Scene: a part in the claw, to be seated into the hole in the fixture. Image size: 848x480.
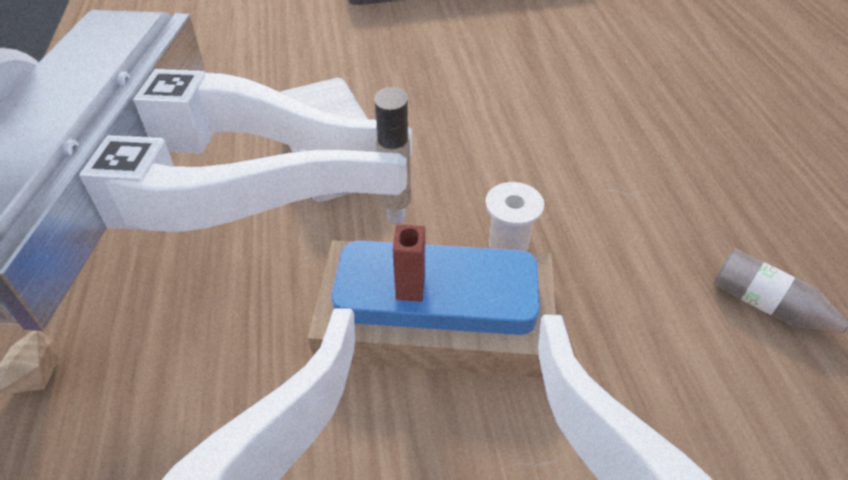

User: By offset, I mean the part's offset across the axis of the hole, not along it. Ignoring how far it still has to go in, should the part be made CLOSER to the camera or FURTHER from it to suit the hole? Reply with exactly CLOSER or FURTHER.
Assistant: FURTHER

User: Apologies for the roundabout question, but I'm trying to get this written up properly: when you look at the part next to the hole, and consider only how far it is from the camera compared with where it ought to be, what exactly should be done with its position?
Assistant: Move it farther from the camera

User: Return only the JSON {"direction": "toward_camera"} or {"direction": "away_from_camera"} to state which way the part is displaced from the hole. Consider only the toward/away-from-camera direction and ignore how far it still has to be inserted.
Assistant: {"direction": "toward_camera"}

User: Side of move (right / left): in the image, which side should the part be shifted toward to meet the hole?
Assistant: Right

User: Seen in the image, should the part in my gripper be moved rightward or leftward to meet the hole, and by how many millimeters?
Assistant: Rightward, 4 mm

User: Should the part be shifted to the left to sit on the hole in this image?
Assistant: No
